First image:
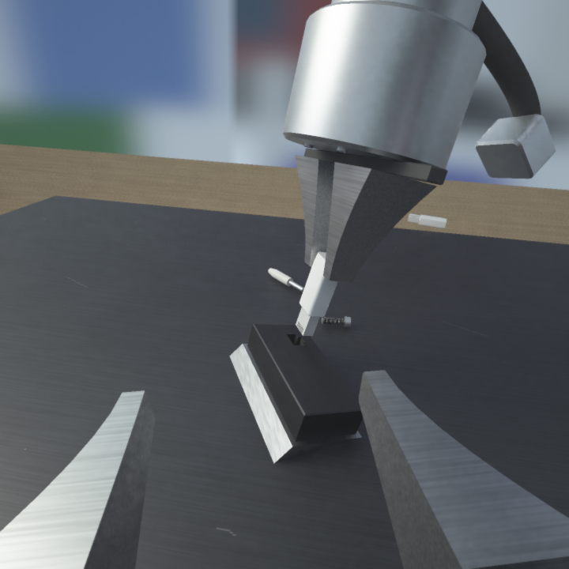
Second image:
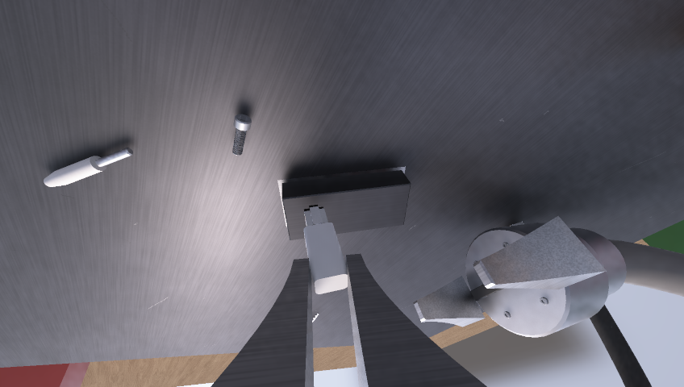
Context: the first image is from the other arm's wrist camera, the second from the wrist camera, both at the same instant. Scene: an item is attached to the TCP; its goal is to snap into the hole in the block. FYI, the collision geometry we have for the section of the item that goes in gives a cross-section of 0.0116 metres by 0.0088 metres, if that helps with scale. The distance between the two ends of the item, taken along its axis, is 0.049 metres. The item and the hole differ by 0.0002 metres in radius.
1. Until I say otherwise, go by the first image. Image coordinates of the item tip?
[303, 330]
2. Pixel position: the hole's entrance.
[295, 339]
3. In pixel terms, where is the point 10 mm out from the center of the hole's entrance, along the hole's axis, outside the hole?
[299, 325]
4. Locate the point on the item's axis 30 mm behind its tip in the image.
[319, 287]
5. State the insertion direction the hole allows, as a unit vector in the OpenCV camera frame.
[-0.24, 0.89, 0.39]
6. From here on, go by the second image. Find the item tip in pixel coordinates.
[314, 213]
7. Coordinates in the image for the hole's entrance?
[314, 212]
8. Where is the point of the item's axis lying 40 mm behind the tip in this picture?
[327, 268]
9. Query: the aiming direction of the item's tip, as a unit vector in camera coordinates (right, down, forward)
[-0.23, -0.56, 0.79]
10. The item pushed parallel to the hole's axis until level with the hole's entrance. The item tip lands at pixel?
[313, 207]
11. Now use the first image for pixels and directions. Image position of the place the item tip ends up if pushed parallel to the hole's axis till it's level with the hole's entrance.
[301, 339]
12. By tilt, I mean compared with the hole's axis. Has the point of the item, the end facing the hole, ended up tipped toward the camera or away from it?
Away from it
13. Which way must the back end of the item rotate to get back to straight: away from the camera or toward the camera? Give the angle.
Away from the camera, 2°
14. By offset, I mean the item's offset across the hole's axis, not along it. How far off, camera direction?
2.3 mm too far from the camera.
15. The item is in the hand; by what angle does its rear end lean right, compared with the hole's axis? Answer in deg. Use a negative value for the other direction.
+2
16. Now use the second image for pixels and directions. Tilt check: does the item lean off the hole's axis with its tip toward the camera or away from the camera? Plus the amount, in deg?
away, 1°
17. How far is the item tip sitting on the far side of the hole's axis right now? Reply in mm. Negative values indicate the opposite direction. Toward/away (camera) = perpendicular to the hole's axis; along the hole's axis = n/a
-4.2
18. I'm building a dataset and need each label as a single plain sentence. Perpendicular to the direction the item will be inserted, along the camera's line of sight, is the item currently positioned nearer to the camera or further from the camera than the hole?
It is positioned nearer to the camera.
